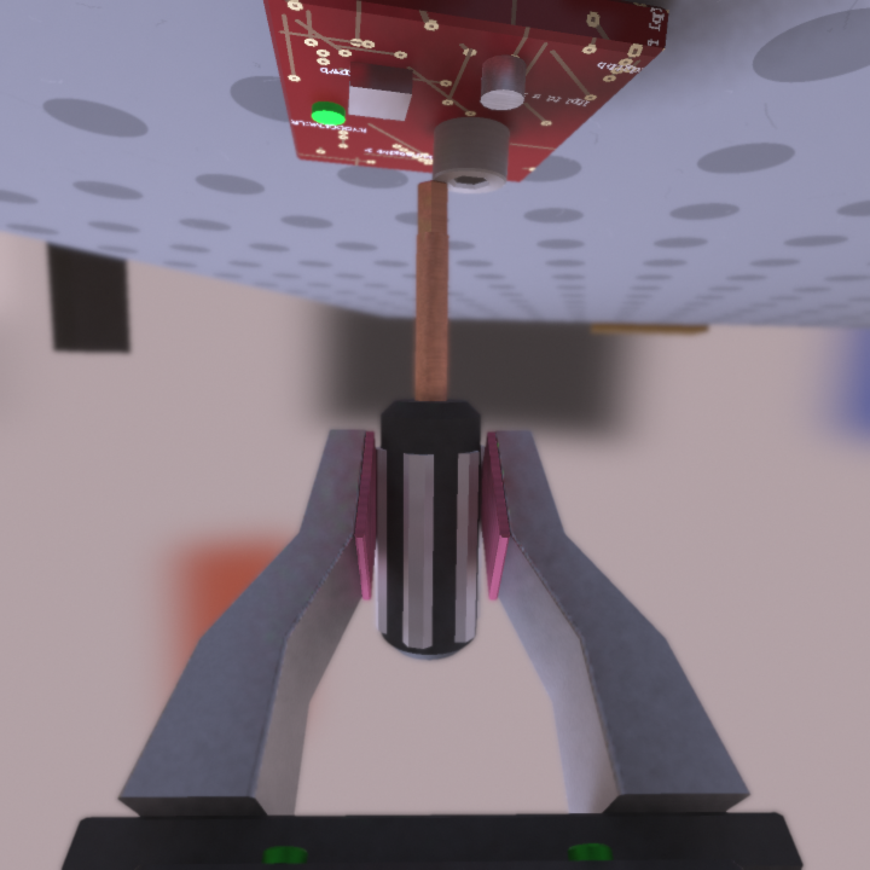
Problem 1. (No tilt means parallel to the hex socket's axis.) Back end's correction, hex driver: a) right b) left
b
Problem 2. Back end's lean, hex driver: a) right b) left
a
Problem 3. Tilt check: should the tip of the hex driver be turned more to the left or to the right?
right
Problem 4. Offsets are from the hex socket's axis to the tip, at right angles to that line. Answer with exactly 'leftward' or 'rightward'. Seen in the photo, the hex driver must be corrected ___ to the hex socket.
rightward
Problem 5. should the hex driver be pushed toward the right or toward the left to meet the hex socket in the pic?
toward the right
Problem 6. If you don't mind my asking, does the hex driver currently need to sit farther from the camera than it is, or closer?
closer
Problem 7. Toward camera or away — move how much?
1.3 mm toward the camera.
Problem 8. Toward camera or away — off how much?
1.3 mm away from the camera.
